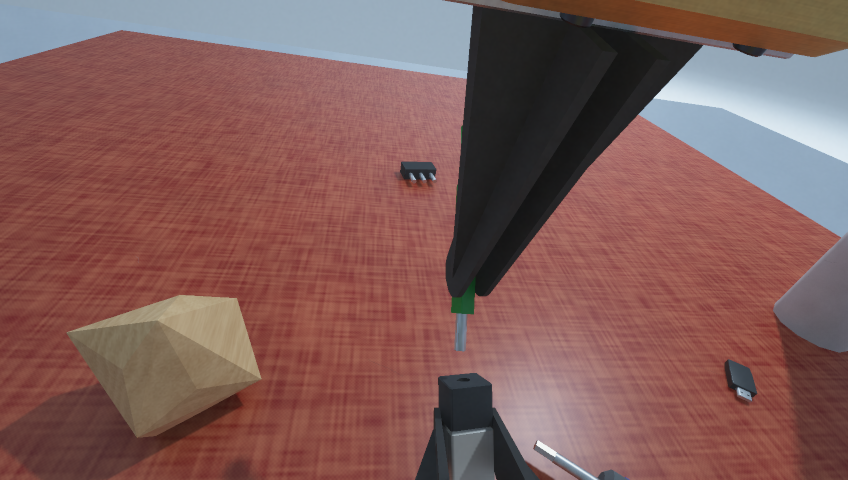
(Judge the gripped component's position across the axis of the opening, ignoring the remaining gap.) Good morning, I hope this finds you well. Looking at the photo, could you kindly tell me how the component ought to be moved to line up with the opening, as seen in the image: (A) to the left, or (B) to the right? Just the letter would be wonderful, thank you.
B

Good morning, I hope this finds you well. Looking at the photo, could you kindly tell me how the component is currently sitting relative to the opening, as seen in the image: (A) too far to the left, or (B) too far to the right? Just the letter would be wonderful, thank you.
A

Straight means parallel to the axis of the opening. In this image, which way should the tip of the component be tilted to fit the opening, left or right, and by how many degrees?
Right, 4 degrees

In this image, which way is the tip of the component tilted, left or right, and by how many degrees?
Left, 4 degrees

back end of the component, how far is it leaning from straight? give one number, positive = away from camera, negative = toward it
+6°

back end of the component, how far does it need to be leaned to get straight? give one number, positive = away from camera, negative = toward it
-6°

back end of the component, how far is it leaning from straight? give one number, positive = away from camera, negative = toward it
+6°
